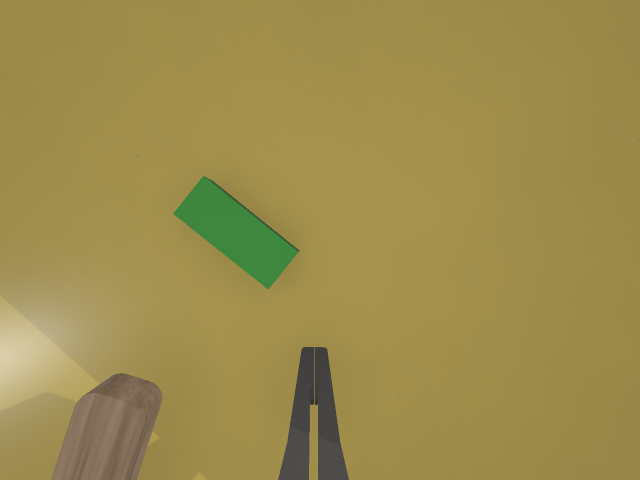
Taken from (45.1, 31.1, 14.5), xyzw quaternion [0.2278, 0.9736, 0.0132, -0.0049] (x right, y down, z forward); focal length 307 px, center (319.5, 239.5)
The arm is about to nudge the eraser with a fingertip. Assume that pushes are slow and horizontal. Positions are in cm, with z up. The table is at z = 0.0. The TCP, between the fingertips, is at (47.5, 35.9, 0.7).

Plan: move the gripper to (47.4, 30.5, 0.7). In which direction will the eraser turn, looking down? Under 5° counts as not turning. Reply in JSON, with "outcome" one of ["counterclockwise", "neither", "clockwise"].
{"outcome": "counterclockwise"}

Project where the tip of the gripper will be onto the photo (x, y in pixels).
(263, 242)

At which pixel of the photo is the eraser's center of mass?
(239, 233)
